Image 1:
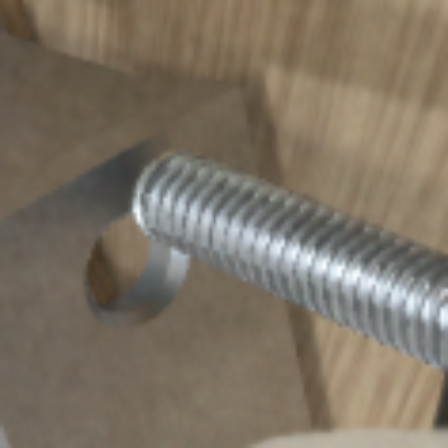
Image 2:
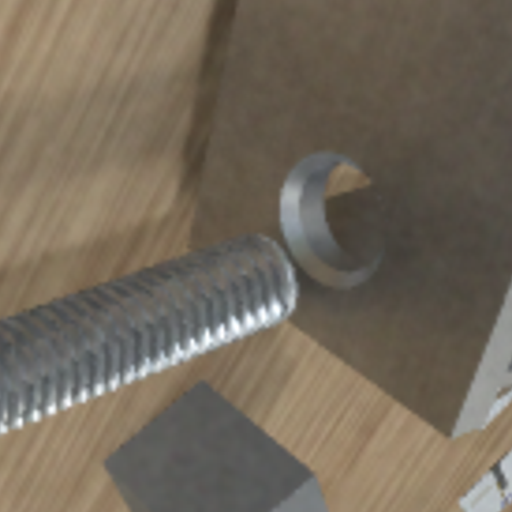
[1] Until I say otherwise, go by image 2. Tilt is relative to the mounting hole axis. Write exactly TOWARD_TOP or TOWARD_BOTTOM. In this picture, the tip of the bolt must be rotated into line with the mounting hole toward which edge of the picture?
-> TOWARD_BOTTOM

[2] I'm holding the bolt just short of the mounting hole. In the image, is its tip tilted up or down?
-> Up

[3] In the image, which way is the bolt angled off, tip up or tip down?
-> Tip up

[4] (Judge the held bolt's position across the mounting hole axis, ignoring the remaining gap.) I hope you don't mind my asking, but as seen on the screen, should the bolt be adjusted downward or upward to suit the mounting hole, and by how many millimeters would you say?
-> Upward, 5.4 mm

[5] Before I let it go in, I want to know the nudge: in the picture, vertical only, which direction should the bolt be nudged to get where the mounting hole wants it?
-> Up

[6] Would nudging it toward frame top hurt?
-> No

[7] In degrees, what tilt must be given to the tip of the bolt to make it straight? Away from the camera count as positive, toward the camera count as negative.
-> -2°

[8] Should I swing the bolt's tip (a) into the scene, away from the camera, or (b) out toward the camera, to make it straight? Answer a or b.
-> b

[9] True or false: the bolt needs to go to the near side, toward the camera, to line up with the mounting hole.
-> True
